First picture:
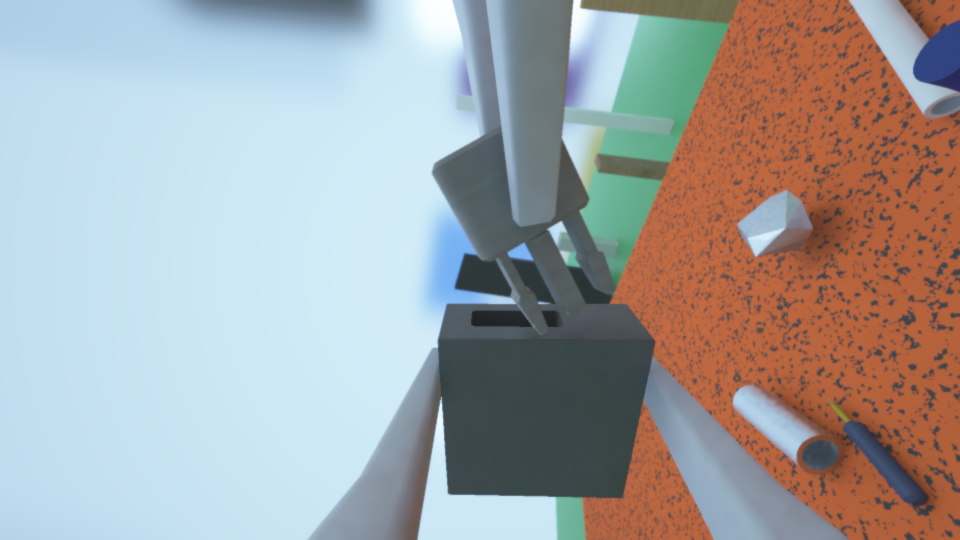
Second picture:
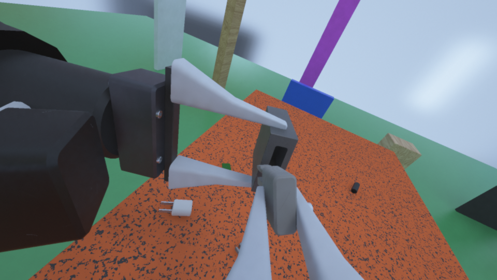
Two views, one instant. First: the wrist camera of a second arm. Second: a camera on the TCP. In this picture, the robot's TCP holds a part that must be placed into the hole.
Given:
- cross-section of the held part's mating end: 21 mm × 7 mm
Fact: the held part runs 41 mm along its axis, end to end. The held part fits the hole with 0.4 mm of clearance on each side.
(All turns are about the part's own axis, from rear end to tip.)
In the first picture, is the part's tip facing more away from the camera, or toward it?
Away

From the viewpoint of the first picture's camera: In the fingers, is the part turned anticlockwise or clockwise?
Anticlockwise
